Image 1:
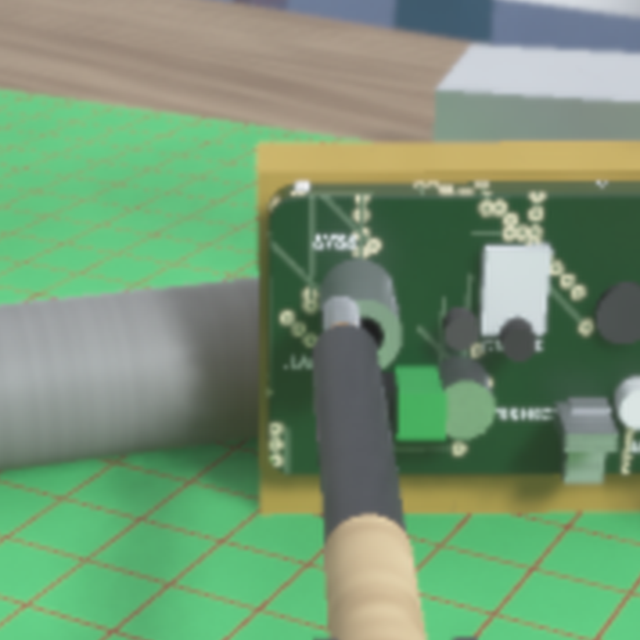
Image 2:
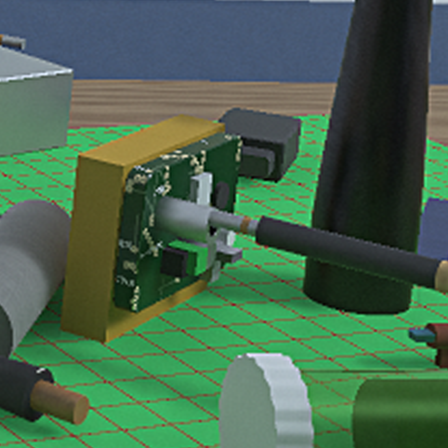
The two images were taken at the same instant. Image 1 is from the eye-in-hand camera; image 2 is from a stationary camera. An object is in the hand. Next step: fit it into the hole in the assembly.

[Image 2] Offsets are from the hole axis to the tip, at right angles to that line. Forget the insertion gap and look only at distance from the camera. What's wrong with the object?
Too close to the camera.
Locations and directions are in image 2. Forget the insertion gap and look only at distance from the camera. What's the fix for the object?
Move it away from the camera.
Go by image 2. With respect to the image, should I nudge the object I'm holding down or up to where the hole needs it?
down
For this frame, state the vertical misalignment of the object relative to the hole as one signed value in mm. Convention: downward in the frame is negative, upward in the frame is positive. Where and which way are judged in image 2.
+2.1 mm
